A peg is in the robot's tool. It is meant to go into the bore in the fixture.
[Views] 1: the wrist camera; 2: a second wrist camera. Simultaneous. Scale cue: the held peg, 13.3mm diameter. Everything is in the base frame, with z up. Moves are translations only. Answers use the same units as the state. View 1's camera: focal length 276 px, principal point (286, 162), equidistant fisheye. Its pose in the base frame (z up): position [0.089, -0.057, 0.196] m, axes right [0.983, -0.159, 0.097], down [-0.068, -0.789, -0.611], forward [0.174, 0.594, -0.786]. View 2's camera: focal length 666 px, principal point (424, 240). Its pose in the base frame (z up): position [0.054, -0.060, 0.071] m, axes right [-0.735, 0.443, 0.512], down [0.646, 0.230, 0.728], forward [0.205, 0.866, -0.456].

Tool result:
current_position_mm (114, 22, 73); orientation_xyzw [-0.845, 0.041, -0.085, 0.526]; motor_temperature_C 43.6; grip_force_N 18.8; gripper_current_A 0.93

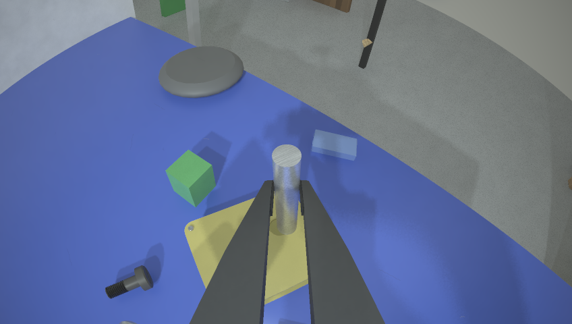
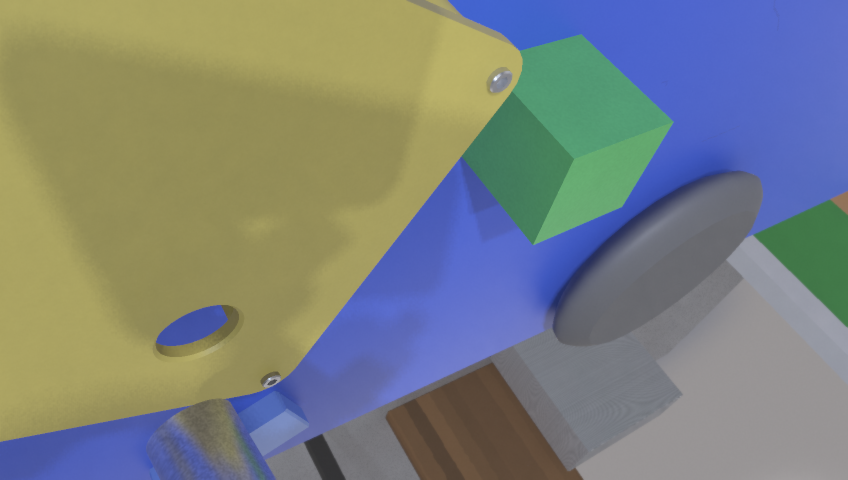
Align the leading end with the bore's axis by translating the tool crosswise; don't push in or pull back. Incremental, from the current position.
(-3, 7, 0)
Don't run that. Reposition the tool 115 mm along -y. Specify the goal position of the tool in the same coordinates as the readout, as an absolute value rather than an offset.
(114, -93, 73)
